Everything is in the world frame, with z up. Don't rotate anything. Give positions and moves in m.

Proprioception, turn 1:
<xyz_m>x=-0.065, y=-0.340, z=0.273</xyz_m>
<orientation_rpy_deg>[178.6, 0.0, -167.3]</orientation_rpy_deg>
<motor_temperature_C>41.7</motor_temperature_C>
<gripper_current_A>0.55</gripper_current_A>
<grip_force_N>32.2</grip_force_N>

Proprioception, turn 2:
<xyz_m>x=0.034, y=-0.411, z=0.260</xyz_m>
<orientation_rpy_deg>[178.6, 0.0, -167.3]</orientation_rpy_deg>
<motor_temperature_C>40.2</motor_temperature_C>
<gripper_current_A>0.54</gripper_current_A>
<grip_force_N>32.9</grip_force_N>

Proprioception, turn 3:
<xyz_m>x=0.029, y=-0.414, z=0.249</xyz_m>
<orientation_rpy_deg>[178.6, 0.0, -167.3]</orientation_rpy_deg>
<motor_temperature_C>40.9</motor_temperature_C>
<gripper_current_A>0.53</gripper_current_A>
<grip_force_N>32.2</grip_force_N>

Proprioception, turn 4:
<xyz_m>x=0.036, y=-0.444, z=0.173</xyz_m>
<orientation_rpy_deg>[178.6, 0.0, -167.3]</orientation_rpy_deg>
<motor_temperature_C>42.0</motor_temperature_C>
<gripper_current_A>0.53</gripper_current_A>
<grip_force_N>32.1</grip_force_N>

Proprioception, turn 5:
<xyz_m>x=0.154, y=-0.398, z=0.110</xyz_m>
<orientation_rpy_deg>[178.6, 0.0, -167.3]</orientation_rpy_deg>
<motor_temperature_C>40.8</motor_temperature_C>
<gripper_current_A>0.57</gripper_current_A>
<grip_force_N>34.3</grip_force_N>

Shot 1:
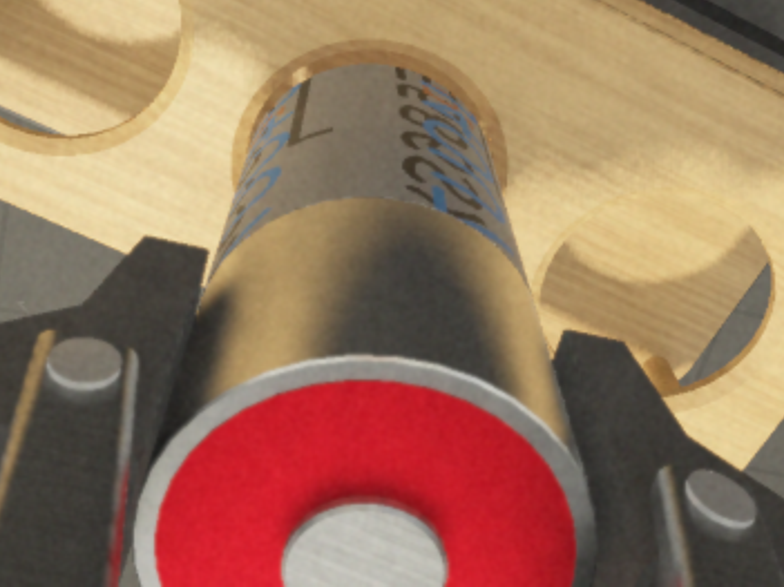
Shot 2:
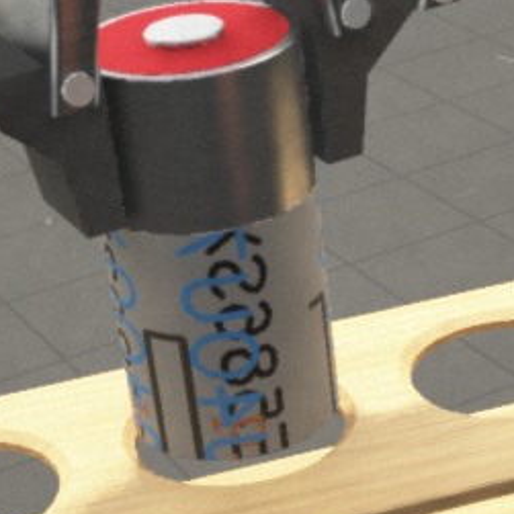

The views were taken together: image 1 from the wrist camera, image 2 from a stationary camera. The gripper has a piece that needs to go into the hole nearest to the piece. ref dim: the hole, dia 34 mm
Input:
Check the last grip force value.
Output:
34.3 N
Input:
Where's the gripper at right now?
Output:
x=0.154, y=-0.398, z=0.110
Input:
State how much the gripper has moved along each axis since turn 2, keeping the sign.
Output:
x=0.120, y=0.013, z=-0.150
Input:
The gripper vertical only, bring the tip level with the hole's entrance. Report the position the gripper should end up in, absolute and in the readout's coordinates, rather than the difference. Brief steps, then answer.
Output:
Now at x=0.154, y=-0.398, z=0.110
Move by x=0.000, y=0.000, z=-0.003
x: 0.154 + 0.000 = 0.154
y: -0.398 + 0.000 = -0.398
z: 0.110 - 0.003 = 0.107
=> x=0.154, y=-0.398, z=0.107
